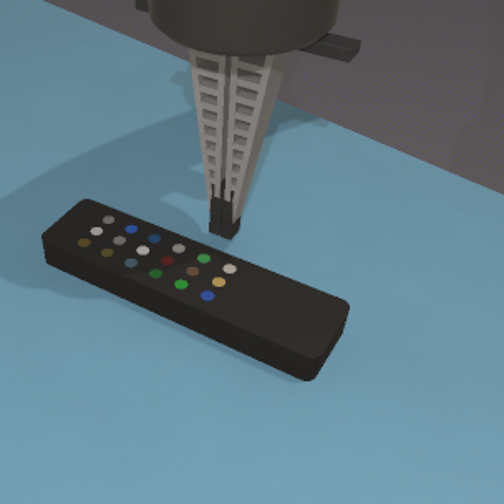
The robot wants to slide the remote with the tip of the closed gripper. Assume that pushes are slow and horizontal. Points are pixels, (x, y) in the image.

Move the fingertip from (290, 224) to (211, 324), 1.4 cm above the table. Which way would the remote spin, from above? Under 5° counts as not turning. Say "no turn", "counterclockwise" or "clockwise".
clockwise
